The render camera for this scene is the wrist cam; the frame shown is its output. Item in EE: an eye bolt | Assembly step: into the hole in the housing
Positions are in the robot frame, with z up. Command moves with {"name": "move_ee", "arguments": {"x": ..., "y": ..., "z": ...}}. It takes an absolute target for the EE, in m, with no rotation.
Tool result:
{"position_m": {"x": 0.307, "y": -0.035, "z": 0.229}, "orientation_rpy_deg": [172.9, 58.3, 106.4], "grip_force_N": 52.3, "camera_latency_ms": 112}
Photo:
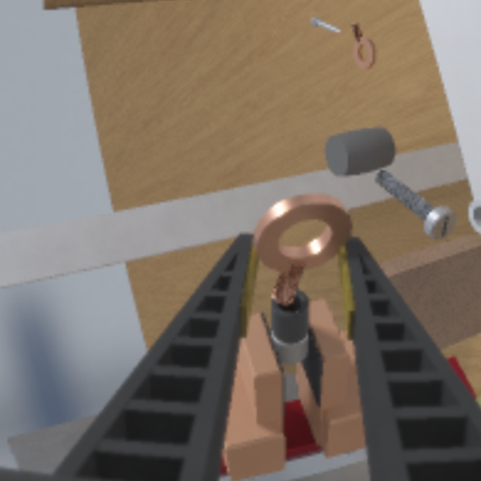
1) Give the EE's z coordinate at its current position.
0.229
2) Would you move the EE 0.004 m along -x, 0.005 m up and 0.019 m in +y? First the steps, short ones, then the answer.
Now at {"x": 0.307, "y": -0.035, "z": 0.229}
Move by {"x": -0.004, "y": 0.019, "z": 0.005}
x: 0.307 - 0.004 = 0.303
y: -0.035 + 0.019 = -0.016
z: 0.229 + 0.005 = 0.234
=> {"name": "move_ee", "arguments": {"x": 0.303, "y": -0.016, "z": 0.234}}
